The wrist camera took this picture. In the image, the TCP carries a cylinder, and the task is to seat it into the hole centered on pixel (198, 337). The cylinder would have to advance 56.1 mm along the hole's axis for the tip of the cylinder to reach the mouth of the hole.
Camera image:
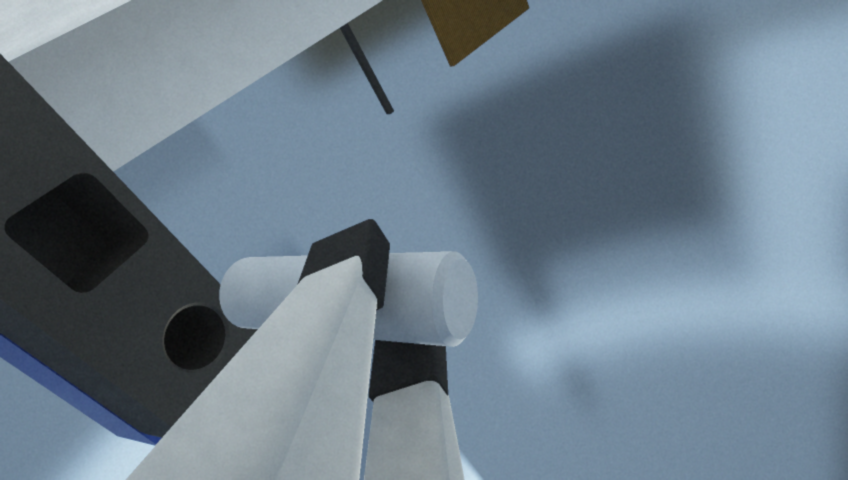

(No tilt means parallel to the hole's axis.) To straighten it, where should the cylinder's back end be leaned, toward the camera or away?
It should be leaned toward the camera.
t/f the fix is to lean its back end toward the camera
true
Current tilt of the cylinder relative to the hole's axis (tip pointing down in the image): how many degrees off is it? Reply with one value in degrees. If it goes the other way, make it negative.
-4
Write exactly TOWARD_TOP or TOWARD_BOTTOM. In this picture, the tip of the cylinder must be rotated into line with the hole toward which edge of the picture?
TOWARD_BOTTOM
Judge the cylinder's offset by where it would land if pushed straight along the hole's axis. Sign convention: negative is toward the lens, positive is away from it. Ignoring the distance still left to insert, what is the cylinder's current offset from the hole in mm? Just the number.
-16.7
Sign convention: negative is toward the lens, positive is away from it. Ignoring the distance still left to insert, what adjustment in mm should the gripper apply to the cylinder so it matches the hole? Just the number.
16.7
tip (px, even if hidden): (247, 292)
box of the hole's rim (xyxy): [166, 305, 226, 369]
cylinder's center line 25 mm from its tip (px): (303, 294)
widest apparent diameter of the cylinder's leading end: 59 px
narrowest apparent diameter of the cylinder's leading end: 49 px
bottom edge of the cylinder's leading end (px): (245, 322)
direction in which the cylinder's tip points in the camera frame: [-0.86, 0.04, 0.50]
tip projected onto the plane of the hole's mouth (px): (157, 300)
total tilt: 5 deg
